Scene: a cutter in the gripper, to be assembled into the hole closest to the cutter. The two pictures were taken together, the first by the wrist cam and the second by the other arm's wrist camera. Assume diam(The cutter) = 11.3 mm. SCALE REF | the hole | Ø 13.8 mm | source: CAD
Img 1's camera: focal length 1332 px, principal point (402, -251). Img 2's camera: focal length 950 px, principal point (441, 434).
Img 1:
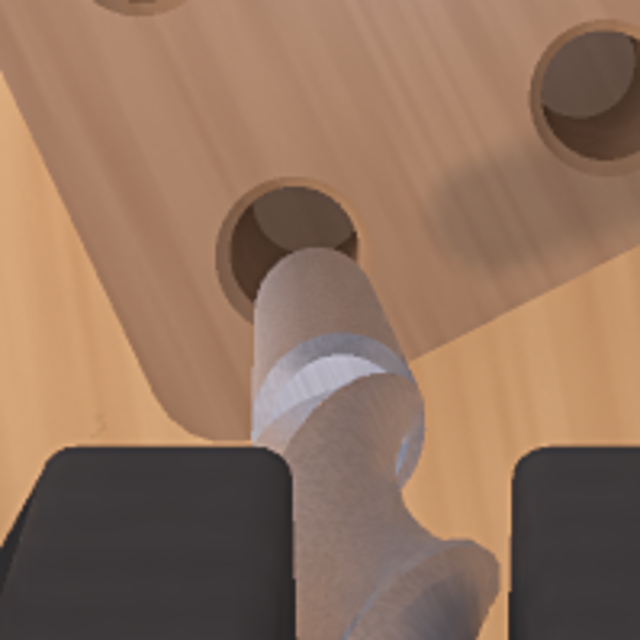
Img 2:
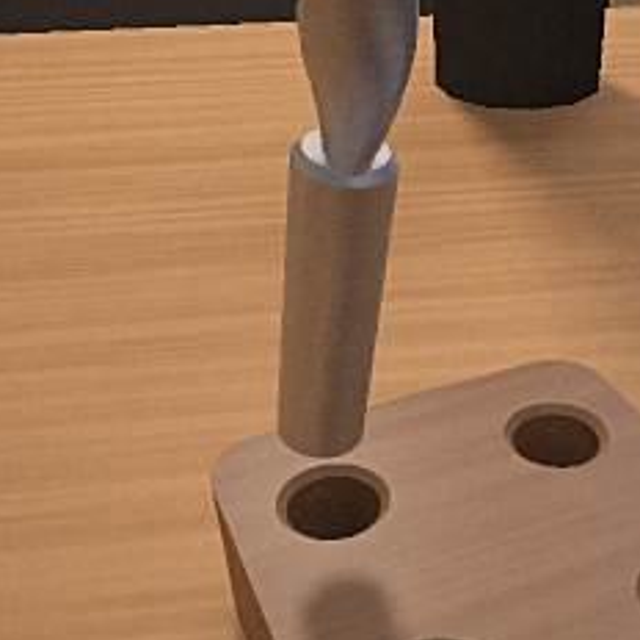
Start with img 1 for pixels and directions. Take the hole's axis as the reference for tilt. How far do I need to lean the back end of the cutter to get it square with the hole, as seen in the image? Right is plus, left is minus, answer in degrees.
-4°
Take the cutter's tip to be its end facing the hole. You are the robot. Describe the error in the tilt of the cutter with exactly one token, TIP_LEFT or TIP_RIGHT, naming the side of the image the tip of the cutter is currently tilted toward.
TIP_LEFT
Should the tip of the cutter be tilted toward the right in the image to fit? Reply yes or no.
yes
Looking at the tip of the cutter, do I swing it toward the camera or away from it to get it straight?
Toward
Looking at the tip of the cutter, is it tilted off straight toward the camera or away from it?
Away
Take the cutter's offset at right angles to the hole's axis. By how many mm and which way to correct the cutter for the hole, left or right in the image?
3.3 mm left
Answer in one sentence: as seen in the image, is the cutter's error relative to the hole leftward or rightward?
Its error is rightward.
